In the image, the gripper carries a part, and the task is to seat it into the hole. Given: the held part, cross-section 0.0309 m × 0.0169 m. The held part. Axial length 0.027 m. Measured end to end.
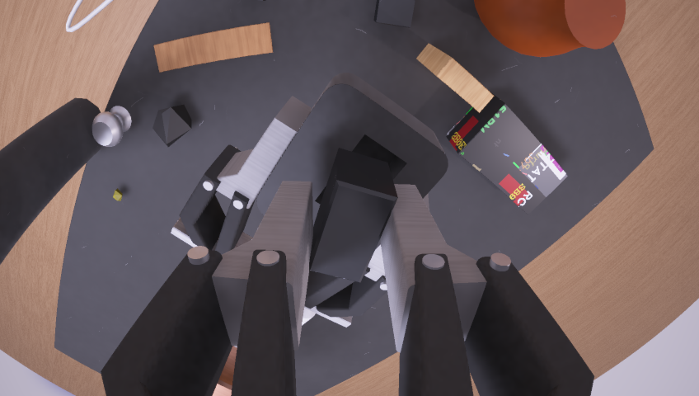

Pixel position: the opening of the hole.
(359, 182)

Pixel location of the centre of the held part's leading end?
(348, 194)

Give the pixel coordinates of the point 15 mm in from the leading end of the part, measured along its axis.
(349, 216)

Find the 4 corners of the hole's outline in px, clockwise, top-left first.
(364, 134), (407, 163), (354, 225), (314, 201)

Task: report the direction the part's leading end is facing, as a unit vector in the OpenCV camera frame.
[-0.02, -0.45, 0.89]

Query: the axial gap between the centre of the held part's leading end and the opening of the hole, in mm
6.6 mm

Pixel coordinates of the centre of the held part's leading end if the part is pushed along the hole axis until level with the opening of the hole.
(349, 185)

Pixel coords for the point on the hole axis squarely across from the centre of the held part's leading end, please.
(359, 191)

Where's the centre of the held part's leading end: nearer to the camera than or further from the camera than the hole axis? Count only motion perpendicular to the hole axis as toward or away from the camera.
Further

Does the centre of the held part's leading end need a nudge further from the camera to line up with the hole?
No

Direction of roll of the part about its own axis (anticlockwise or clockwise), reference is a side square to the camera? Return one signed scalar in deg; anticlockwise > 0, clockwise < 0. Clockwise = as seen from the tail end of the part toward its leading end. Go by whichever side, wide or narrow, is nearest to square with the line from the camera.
-18

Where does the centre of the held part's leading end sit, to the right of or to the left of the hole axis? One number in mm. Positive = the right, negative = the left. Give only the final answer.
-3.4

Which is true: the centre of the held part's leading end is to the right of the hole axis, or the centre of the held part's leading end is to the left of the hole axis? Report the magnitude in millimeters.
Left, 3.4 mm

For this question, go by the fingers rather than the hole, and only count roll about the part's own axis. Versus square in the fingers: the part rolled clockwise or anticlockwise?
Clockwise

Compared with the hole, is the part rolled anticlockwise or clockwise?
Anticlockwise

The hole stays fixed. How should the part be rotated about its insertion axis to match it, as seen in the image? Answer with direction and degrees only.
clockwise 17 degrees
